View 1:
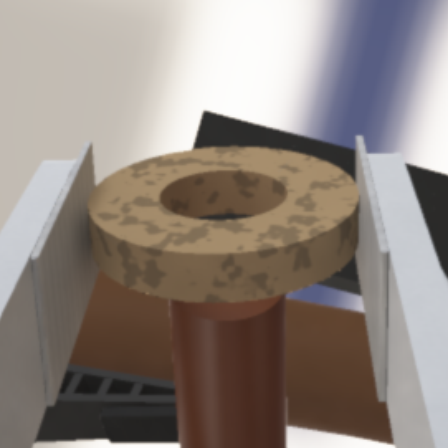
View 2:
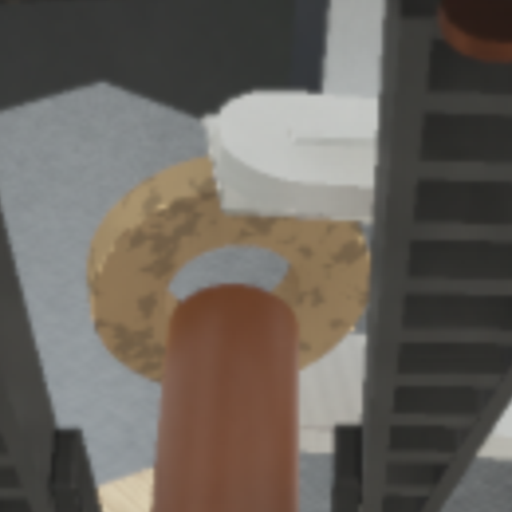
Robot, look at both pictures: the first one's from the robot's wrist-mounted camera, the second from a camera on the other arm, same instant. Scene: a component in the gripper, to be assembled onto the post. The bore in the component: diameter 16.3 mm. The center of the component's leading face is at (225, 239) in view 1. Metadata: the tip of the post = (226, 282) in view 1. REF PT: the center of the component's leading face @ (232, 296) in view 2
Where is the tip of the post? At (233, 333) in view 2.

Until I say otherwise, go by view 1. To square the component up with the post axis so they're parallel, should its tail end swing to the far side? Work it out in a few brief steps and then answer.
If it were straight, the component would be seen about 54° from end-on
It's seen about 65° from end-on
Its tail end leans 65 - 54 = 11° to the far side, so its leading end points to the near side
Answer: no
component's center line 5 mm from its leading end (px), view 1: (223, 203)
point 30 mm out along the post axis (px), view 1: (219, 79)
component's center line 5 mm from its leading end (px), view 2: (227, 268)
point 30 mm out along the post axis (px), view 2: (241, 183)
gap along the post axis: 6.7 mm
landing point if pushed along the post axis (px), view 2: (230, 333)
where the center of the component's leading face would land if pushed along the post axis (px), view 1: (226, 281)
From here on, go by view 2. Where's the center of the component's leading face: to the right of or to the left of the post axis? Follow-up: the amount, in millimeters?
left, 0.3 mm
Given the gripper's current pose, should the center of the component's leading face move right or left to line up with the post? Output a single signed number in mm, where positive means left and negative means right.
-0.3
